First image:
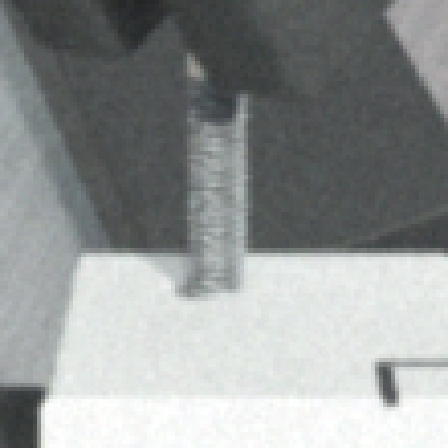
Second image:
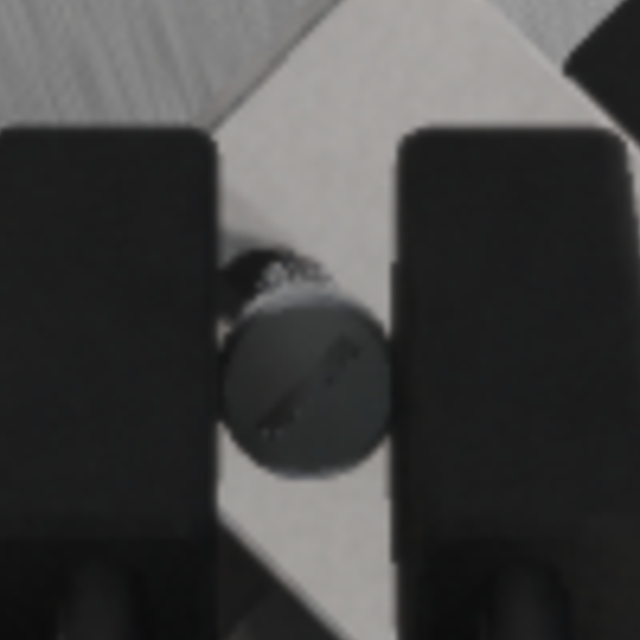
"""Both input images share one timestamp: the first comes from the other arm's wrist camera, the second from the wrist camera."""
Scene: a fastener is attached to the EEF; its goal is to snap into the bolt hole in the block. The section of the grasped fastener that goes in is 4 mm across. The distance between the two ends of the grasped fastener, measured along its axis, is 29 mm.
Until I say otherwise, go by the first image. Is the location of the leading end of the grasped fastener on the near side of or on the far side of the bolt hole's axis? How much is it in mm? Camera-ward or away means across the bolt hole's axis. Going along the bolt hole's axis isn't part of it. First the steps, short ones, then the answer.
Tip at (218, 289), bolt hole at (198, 286)
Gap along the axis ≈ 0.1 mm
Pushed straight in, it lands at (218, 291)
Its miss has a component of 5.6 px to the near side
Scale that way ≈ 4.48 px/mm
Offset = 5.6 / 4.48 = 1.2 mm
=> 1.2 mm to the near side

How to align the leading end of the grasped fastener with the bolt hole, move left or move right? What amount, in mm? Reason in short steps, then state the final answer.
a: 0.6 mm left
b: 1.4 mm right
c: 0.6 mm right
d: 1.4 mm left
Tip at (218, 289), bolt hole at (198, 286)
Gap along the axis ≈ 0.1 mm
Pushed straight in, it lands at (218, 291)
Its miss has a component of 19.6 px right
Scale that way ≈ 14.29 px/mm
Offset = 19.6 / 14.29 = 1.4 mm
=> d
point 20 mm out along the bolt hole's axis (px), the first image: (198, 6)
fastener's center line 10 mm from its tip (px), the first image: (218, 150)
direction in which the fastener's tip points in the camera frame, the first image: [0.00, 0.98, 0.22]
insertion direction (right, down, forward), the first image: [0.00, 0.98, 0.22]
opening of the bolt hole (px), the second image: (259, 296)
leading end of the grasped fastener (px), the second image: (297, 294)
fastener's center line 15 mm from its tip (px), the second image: (302, 337)
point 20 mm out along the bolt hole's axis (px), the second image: (261, 356)
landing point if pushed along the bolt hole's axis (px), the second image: (297, 294)
